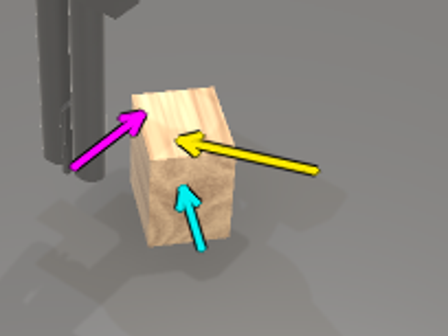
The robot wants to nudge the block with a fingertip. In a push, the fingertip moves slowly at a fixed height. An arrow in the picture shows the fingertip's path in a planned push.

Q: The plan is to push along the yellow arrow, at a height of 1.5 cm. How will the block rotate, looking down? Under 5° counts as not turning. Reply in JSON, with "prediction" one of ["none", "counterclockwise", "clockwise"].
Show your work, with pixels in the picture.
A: The push goes from (315, 170) to (180, 140).
In the picture, it goes mostly left.
The center of mass is at (180, 166). Projected to the push's height, it's at (180, 180).
The push's line passes above the center of mass.
Pushing left, above the center of mass, turns it counterclockwise.
Answer: {"prediction": "counterclockwise"}
